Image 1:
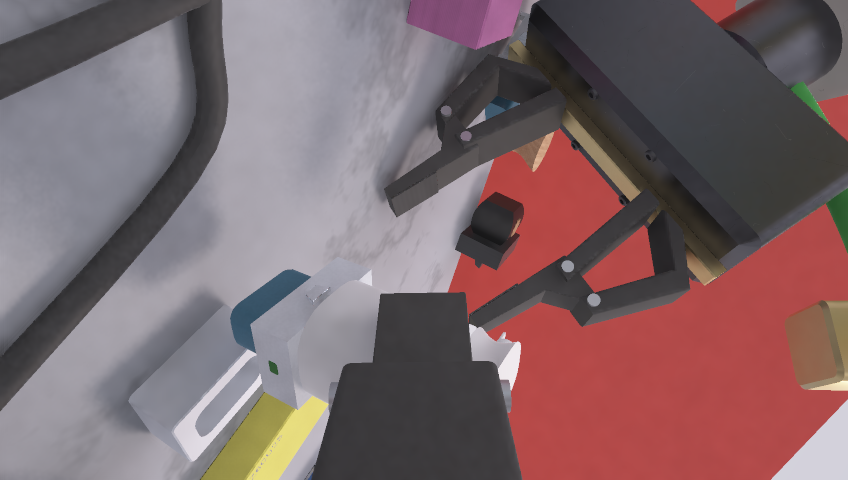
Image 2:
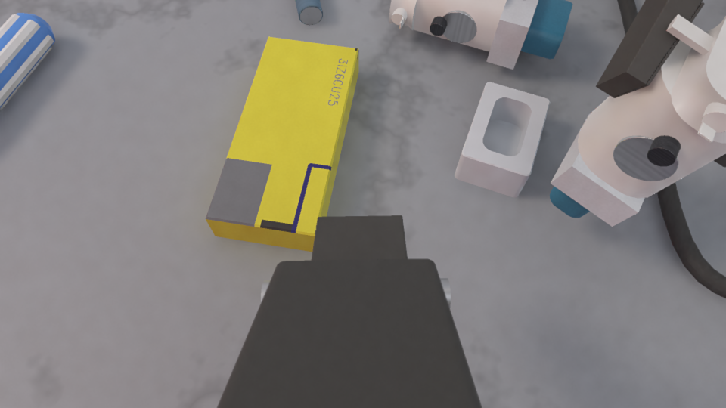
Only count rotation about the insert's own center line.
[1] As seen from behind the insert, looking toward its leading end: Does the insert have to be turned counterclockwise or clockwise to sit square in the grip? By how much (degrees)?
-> Counterclockwise, 3°
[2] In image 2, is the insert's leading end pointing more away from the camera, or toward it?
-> Away
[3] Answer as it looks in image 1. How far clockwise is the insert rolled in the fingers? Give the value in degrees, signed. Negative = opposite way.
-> 3
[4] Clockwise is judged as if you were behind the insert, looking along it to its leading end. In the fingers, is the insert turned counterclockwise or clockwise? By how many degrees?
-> Clockwise, 3°
